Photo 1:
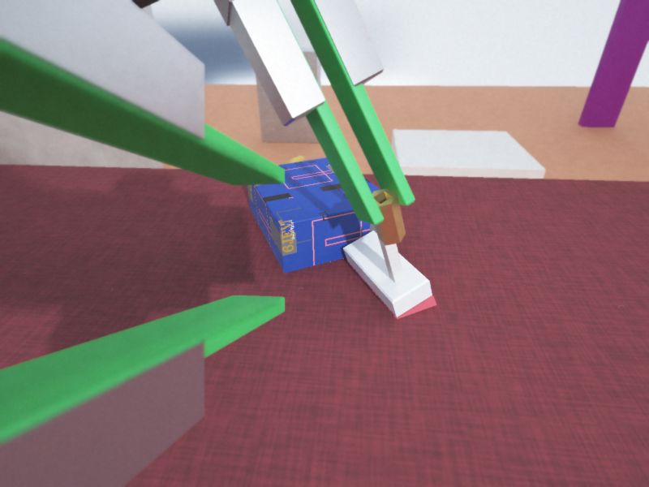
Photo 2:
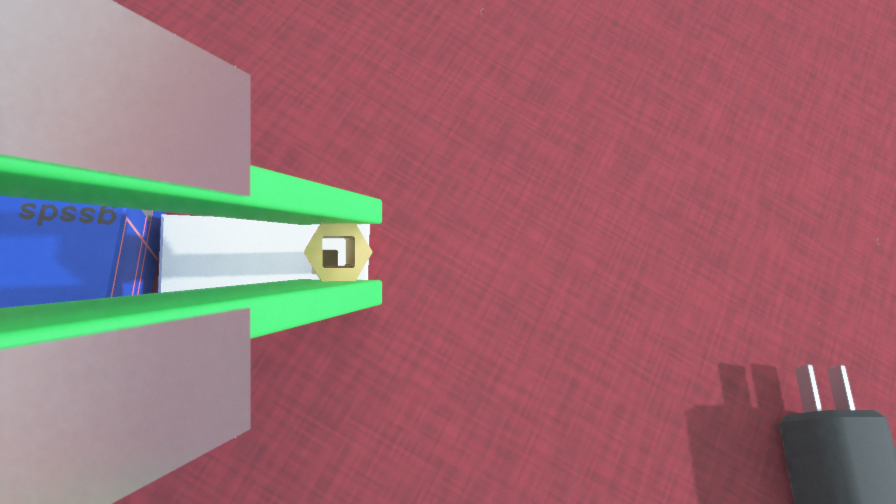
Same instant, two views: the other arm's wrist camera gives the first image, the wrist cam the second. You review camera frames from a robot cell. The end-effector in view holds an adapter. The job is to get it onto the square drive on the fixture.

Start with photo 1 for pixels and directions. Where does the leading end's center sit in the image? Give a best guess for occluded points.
[392, 236]
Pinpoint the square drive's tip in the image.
[386, 237]
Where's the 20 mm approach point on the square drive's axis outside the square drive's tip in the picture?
[378, 207]
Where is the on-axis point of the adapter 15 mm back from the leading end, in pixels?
[386, 214]
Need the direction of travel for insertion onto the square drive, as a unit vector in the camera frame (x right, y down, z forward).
[0.30, 0.73, 0.62]
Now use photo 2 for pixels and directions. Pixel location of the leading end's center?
[331, 251]
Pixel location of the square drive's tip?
[325, 262]
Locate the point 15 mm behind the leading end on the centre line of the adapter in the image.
[335, 251]
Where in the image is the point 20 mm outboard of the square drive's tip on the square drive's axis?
[325, 262]
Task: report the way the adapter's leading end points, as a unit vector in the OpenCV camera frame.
[-0.24, 0.00, 0.97]
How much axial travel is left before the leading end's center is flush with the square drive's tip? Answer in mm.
0 mm
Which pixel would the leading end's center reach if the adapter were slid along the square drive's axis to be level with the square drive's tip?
[331, 252]
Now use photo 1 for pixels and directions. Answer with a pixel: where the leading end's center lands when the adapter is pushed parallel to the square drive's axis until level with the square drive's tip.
[392, 237]
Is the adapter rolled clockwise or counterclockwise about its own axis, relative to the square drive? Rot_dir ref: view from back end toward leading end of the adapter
Counterclockwise
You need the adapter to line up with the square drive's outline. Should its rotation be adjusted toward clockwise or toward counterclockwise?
It should be adjusted toward clockwise.
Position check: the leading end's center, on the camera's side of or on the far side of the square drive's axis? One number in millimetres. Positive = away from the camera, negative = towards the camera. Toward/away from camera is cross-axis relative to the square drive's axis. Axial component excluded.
0
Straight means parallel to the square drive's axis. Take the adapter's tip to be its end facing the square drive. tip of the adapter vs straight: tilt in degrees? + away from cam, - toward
+3°
